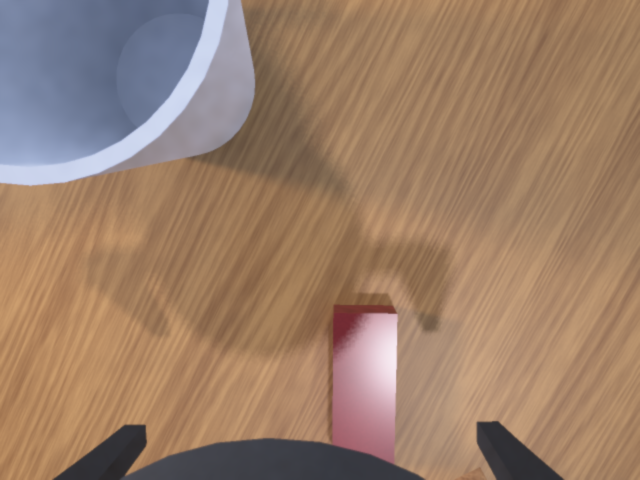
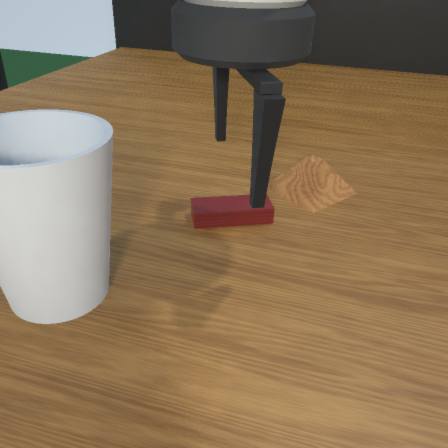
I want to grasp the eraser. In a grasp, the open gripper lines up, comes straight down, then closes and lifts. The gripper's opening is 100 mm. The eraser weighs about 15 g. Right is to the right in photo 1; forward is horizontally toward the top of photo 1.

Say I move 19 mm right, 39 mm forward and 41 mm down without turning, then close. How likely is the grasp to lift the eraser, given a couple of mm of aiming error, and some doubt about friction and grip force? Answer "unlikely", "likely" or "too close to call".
unlikely
